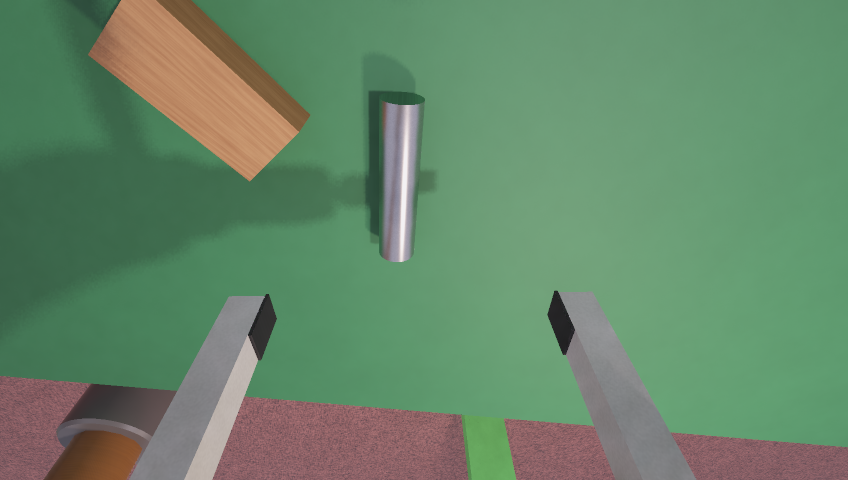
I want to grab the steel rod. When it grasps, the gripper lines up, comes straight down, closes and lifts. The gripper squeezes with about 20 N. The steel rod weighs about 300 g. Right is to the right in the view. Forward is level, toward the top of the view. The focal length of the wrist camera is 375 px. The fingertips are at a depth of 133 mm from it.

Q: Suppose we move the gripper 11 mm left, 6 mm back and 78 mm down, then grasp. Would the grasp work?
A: No

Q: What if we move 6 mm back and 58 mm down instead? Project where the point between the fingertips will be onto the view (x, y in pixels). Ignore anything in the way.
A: (412, 227)

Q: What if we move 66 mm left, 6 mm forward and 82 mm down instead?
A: (283, 182)

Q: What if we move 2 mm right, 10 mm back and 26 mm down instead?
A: (417, 276)

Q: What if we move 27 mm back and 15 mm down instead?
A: (414, 324)

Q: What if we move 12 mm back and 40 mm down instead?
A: (413, 258)

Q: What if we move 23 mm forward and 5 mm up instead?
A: (412, 264)

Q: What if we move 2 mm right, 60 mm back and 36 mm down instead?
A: (418, 335)

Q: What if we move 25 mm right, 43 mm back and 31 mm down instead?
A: (466, 318)
